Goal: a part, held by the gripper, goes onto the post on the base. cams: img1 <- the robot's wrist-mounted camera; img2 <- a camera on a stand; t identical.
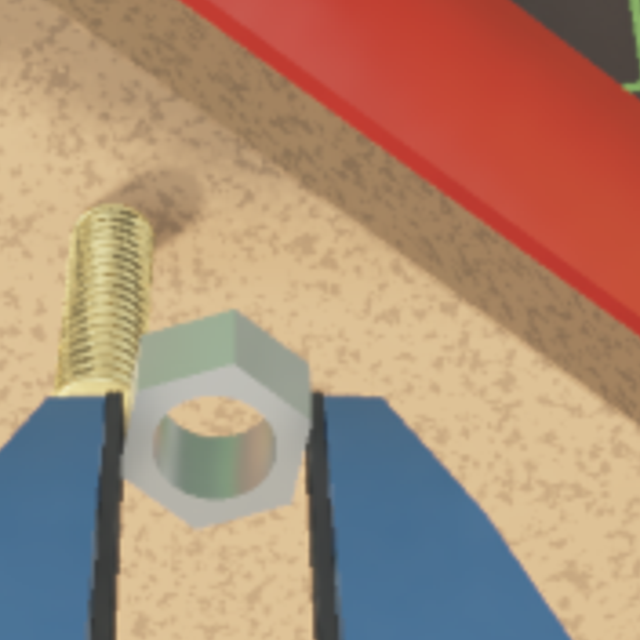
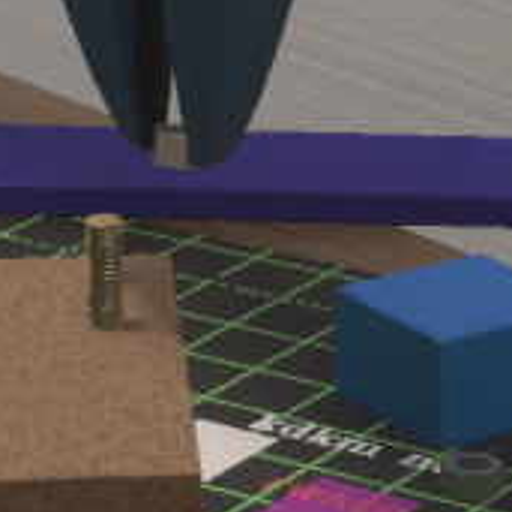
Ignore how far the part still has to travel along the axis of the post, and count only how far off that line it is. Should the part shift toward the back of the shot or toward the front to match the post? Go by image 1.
Toward the back

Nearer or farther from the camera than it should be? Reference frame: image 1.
nearer

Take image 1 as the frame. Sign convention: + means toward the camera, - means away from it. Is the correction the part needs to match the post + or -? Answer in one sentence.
The correction is -.

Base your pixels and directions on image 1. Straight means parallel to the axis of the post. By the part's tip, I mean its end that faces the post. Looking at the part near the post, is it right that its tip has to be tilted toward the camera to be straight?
Yes

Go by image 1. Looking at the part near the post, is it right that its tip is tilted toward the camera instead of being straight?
No

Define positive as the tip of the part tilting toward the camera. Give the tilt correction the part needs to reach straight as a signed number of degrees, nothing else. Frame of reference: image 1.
4

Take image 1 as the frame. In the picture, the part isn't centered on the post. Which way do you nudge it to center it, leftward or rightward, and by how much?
Leftward, 7 mm

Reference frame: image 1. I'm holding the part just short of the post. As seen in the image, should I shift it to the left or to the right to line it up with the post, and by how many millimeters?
To the left, 7 mm

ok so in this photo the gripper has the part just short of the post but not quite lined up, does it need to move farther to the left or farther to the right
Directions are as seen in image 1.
farther to the left
